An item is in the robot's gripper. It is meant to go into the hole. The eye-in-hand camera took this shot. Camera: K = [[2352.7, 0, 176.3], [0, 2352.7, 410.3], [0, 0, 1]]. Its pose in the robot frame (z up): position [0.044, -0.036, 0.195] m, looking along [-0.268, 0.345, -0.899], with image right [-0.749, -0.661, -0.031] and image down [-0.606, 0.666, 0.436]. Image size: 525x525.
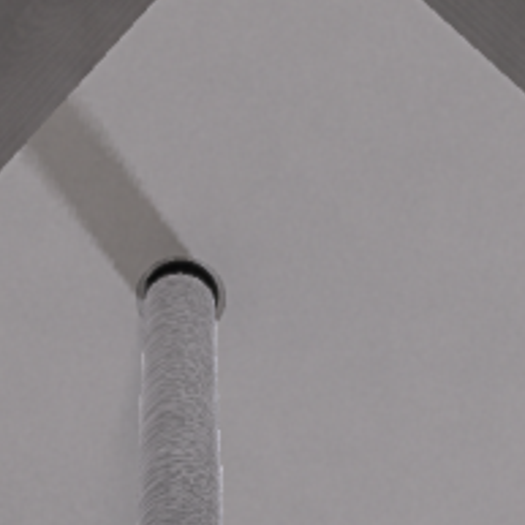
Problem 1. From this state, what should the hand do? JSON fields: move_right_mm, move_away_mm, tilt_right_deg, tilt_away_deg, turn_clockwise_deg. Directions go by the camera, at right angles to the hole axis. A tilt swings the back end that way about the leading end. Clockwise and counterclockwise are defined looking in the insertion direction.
{"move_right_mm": 0.1, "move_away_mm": 0.1, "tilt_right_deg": -2, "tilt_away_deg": 0, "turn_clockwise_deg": 0}
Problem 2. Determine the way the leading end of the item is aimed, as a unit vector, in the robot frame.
[0.02, 0.02, -1.00]
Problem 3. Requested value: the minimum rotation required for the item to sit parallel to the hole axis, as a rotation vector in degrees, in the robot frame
[-1, 1, 0]
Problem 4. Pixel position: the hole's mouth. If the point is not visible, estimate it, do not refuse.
x=180, y=297
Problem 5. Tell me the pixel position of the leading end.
x=179, y=303
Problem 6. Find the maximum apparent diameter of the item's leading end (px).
56
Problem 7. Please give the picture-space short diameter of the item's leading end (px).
51
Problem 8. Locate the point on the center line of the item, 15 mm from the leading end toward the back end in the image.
x=179, y=400
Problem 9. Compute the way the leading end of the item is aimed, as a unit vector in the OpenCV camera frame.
[0.00, -0.44, 0.90]
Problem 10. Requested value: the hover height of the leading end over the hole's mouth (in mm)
1.2
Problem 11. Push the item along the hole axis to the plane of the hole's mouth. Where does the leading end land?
x=179, y=296
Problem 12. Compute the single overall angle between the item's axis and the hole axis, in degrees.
2
